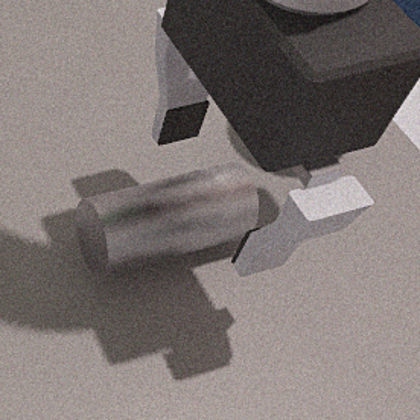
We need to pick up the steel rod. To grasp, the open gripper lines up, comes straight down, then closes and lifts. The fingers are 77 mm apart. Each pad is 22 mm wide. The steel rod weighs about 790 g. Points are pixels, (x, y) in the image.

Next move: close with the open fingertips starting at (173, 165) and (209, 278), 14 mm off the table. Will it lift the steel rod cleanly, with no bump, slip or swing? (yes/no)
no
